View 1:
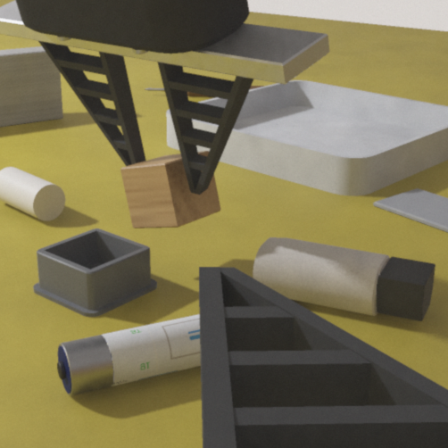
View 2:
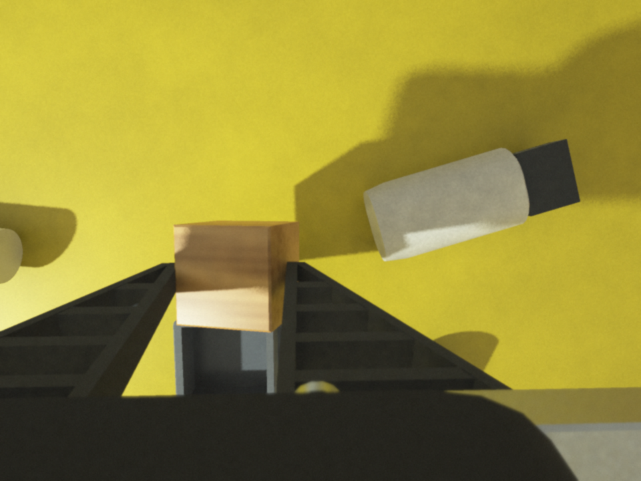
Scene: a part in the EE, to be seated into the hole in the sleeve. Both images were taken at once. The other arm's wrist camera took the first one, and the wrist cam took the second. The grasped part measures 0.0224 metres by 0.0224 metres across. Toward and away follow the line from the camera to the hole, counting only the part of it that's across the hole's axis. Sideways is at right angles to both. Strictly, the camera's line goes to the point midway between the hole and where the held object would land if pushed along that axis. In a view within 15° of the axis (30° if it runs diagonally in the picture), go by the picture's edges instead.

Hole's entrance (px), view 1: (93, 248)
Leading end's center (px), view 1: (177, 220)
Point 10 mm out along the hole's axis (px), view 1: (92, 221)
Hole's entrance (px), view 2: (224, 367)
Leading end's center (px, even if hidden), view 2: (258, 263)
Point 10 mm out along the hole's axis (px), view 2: (217, 383)
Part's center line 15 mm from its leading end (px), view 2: (234, 272)
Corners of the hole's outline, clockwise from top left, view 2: (181, 327), (266, 326), (267, 405), (184, 407)
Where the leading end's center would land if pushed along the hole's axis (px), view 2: (260, 260)
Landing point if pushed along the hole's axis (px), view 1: (177, 231)
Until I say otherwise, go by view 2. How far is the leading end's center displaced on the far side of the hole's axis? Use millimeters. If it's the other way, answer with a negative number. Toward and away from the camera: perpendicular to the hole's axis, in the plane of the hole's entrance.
-31.5
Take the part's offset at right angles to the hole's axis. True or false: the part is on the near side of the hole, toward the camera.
True
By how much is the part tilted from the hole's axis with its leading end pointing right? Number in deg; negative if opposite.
15
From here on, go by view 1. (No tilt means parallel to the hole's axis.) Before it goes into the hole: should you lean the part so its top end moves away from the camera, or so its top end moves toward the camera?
toward
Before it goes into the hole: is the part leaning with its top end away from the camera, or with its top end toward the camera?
away
